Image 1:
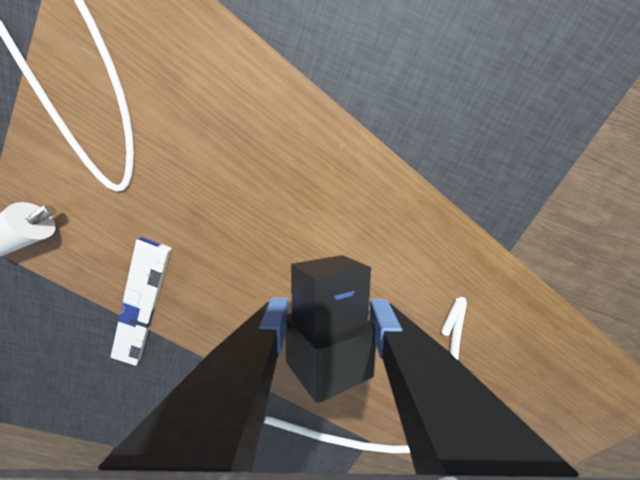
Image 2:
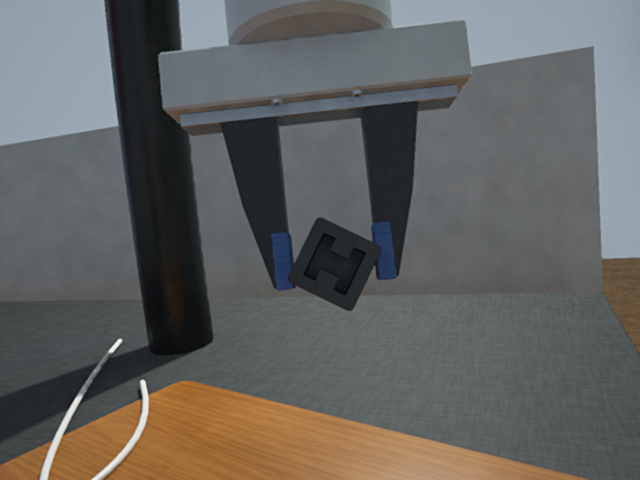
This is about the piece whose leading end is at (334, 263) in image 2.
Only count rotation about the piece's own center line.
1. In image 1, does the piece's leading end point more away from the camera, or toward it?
away
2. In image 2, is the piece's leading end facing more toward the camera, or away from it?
toward
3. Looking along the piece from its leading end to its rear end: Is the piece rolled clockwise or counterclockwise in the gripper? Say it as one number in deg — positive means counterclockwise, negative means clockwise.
-32
